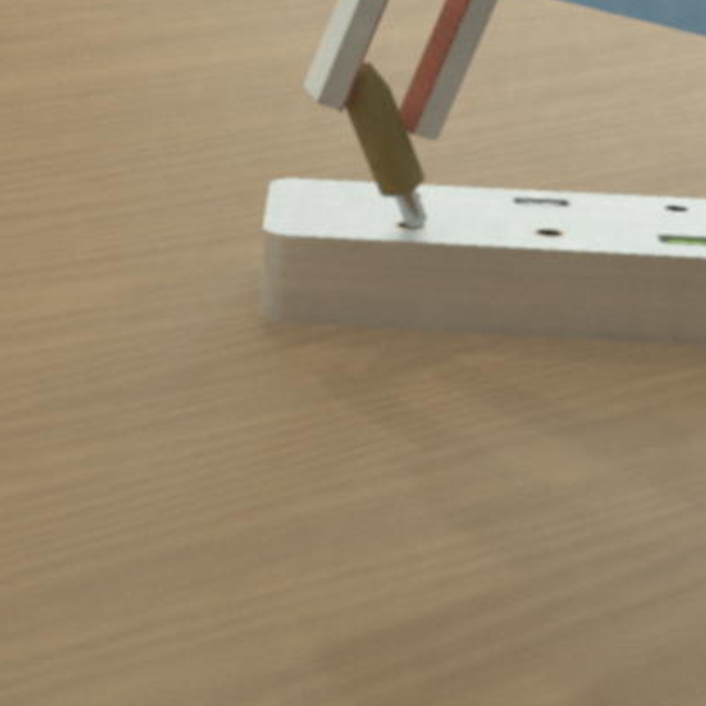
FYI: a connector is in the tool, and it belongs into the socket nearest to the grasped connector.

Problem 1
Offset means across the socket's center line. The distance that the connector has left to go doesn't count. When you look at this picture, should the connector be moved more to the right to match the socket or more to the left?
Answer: left

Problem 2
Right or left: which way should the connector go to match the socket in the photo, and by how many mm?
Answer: Left, 2 mm

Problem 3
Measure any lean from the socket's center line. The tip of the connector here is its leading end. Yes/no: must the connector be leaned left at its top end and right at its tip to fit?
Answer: no

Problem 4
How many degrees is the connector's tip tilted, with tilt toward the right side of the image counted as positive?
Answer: 22°

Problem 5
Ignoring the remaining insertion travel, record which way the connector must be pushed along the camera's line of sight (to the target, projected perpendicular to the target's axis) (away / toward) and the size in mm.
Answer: Away, 2 mm

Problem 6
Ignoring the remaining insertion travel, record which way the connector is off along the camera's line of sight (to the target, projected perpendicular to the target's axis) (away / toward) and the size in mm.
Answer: Toward, 2 mm

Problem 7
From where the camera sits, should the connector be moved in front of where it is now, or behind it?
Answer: behind

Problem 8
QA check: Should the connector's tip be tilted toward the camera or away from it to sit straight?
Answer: The tip should be tilted 11° toward the camera.
